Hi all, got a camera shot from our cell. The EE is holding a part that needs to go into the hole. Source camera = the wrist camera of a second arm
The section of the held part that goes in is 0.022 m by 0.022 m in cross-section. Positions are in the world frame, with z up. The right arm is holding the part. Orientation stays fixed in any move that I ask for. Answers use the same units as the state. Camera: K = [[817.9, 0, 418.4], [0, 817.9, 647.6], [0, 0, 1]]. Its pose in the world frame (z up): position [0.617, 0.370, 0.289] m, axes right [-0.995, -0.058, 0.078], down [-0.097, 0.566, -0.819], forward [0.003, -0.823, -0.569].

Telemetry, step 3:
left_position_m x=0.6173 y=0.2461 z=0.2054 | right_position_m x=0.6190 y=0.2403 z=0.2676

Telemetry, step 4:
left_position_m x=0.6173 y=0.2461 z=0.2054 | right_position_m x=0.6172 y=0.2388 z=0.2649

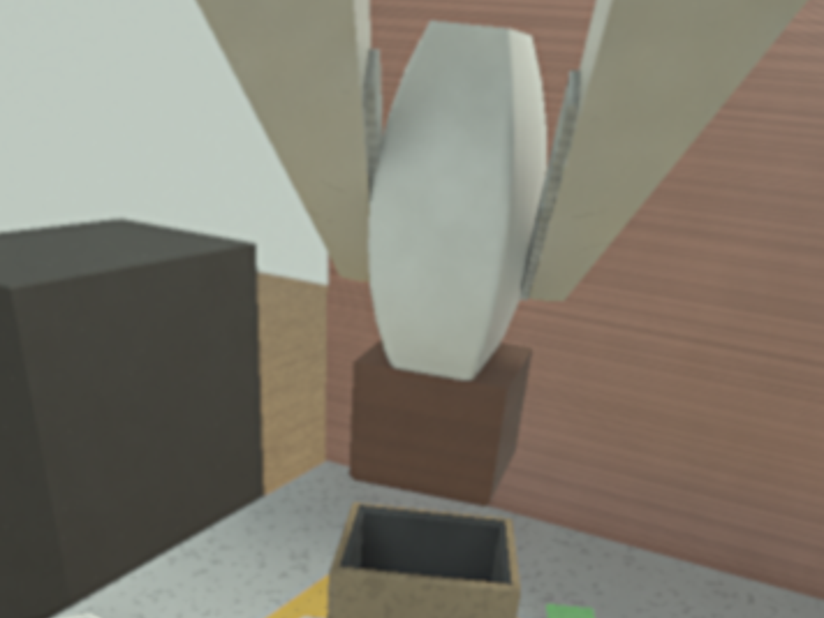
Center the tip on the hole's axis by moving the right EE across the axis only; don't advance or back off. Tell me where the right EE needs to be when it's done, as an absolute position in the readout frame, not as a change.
x=0.6171 y=0.2408 z=0.2650
